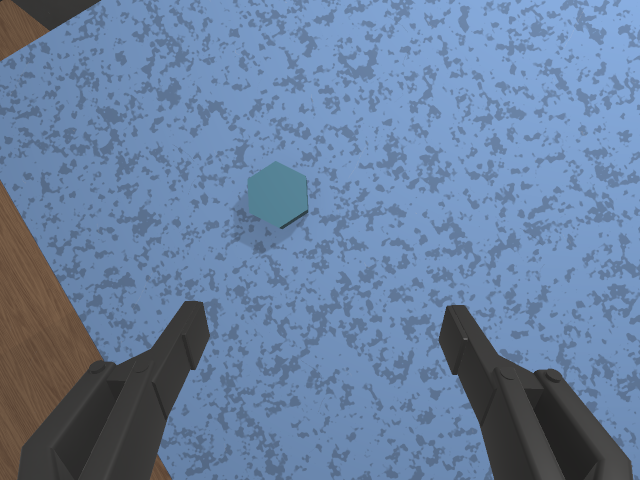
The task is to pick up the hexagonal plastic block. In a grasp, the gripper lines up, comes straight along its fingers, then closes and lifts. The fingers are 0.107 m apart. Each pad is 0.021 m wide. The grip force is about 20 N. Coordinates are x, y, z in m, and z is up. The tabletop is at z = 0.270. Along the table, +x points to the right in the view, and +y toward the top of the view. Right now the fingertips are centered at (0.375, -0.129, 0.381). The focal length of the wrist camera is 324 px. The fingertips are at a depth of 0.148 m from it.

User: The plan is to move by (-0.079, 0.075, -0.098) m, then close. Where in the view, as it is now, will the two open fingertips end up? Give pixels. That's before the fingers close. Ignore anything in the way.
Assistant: (151, 192) and (290, 194)

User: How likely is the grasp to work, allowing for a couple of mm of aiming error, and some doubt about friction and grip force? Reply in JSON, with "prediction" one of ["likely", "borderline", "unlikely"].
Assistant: {"prediction": "unlikely"}

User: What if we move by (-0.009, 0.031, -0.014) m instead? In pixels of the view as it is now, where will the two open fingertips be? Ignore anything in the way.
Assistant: (199, 252) and (413, 254)

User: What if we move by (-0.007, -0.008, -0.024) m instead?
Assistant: (210, 325) and (412, 328)

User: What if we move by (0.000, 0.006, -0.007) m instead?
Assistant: (212, 303) and (436, 307)

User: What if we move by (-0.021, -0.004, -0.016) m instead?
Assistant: (176, 320) and (388, 324)

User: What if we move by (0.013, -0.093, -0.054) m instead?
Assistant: (258, 451) and (432, 455)

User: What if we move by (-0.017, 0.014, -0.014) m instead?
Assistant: (183, 284) and (396, 287)

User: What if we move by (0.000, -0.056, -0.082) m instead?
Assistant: (248, 373) and (400, 376)

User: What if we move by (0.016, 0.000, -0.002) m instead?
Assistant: (242, 318) and (474, 321)
